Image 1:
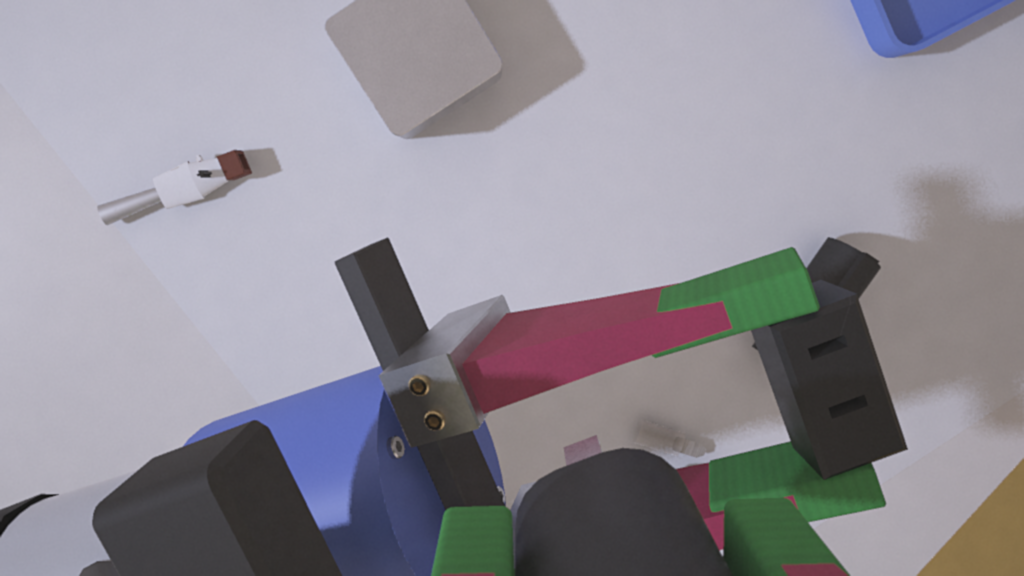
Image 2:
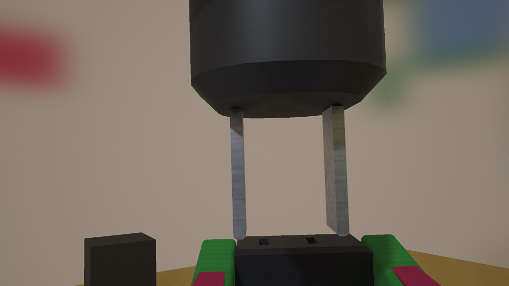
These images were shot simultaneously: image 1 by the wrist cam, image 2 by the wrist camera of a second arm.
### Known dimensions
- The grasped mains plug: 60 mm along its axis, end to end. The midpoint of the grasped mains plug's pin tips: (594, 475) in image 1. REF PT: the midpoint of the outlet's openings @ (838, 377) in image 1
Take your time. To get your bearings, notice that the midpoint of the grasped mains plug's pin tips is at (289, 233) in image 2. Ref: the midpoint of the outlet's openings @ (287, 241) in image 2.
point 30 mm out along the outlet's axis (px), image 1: (924, 435)
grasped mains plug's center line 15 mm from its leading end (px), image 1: (603, 515)
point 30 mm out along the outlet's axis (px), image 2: (284, 129)
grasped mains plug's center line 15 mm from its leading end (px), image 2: (284, 119)
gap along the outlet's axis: 12.0 mm
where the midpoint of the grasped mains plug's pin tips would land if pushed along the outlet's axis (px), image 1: (587, 449)

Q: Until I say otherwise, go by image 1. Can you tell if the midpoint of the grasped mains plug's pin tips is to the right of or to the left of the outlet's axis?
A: left

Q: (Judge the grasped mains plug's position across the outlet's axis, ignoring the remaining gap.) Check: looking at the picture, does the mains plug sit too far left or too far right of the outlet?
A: Too far left

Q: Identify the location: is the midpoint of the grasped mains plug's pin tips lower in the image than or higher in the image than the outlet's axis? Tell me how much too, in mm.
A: lower, 14.7 mm

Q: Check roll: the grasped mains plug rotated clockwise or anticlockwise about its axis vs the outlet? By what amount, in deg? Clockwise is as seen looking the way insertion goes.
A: 0°
